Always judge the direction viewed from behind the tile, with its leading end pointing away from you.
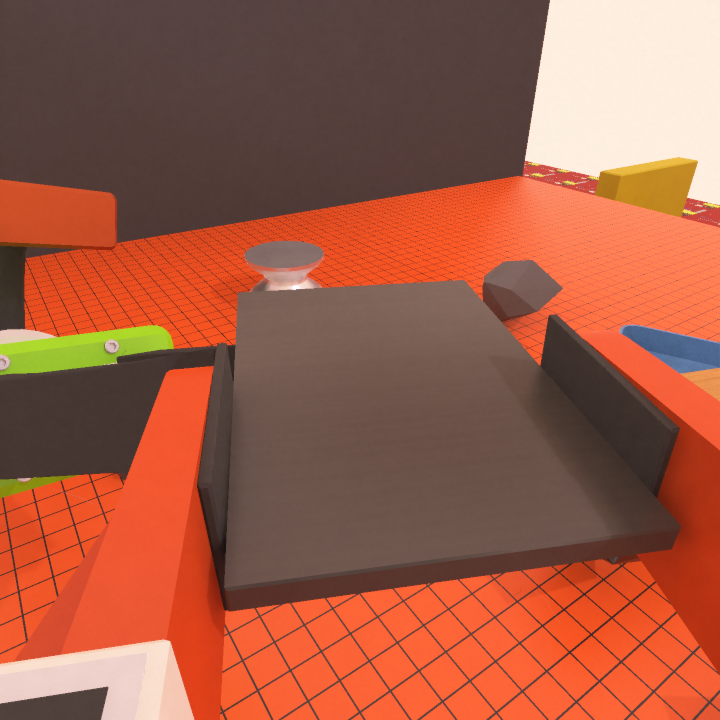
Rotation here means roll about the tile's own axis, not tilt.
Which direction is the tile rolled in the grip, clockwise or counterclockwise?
clockwise
